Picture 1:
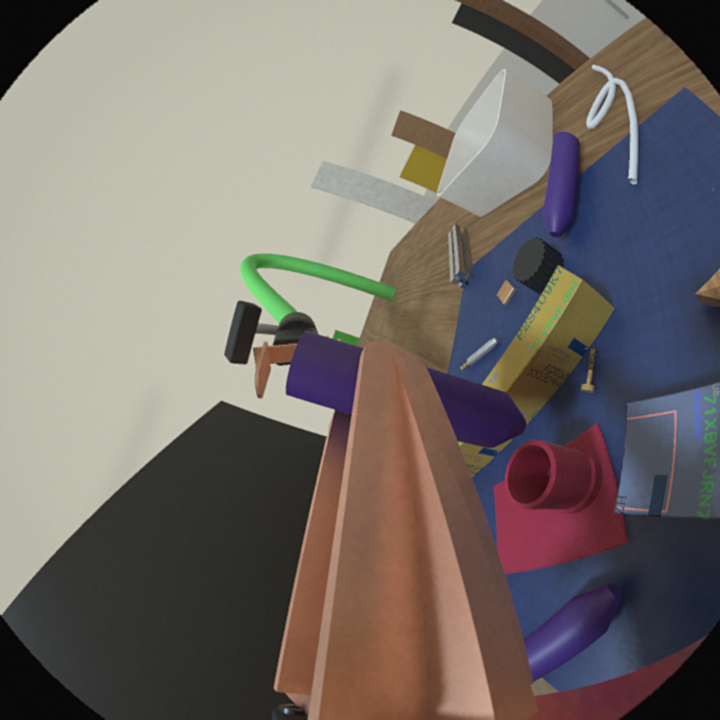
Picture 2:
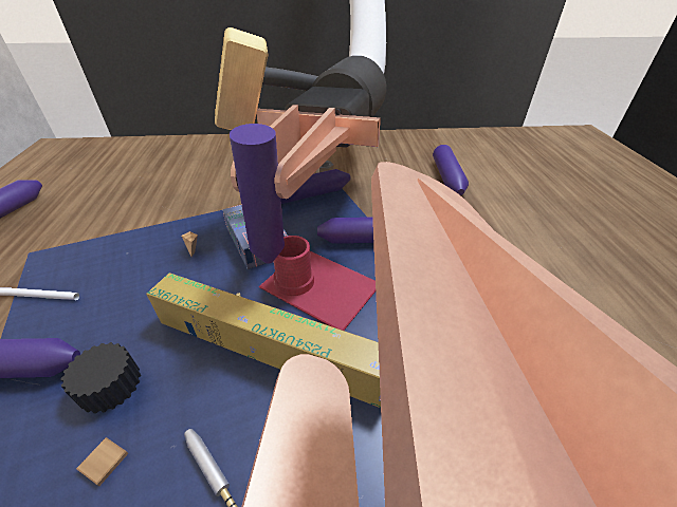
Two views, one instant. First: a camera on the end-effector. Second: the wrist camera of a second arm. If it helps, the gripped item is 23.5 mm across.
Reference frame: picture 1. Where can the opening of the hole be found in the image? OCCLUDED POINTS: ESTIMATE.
[528, 474]
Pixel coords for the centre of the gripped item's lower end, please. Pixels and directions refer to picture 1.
[520, 425]
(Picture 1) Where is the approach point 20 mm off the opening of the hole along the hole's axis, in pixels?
[492, 468]
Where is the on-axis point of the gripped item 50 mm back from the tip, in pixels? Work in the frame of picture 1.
[414, 397]
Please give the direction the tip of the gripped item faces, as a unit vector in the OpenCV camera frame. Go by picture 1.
[0.96, 0.29, 0.07]
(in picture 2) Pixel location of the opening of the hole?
[290, 246]
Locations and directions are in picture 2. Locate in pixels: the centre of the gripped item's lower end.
[268, 259]
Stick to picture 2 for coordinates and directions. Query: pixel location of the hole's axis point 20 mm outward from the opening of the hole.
[288, 224]
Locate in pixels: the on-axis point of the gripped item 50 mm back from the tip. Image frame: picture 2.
[261, 201]
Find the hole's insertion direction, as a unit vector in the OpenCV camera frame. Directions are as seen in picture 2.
[0.00, 0.76, 0.65]
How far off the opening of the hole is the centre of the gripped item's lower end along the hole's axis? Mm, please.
2 mm
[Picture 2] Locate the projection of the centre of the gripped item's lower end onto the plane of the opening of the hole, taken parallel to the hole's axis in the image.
[269, 261]
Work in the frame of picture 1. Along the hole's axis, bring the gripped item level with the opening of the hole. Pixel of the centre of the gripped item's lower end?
[523, 426]
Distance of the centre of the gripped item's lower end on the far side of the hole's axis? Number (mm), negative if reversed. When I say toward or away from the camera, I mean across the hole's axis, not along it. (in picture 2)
-13
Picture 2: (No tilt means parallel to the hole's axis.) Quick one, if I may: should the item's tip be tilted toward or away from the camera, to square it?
Toward
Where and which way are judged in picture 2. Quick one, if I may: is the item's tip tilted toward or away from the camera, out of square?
Away
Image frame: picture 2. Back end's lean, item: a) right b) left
a
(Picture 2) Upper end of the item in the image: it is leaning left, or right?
right
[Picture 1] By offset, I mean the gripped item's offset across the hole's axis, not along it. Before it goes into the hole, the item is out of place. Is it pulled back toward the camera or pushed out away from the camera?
Pushed out
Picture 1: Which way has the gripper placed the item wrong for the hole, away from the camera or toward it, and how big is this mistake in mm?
Away from the camera, 10 mm.
